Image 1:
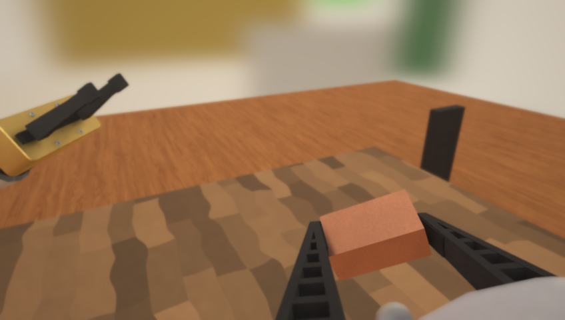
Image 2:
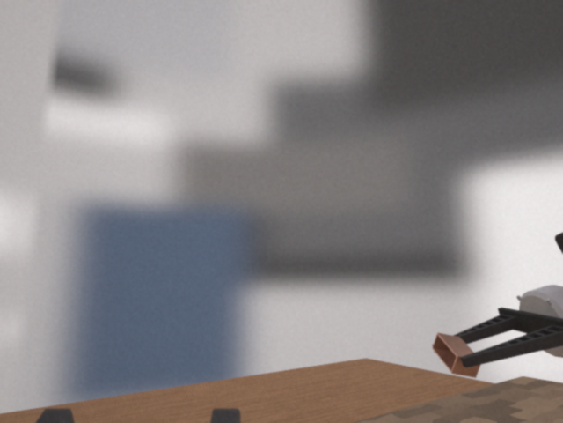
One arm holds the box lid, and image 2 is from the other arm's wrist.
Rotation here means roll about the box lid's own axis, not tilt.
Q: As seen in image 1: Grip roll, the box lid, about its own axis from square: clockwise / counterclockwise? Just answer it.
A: Counterclockwise
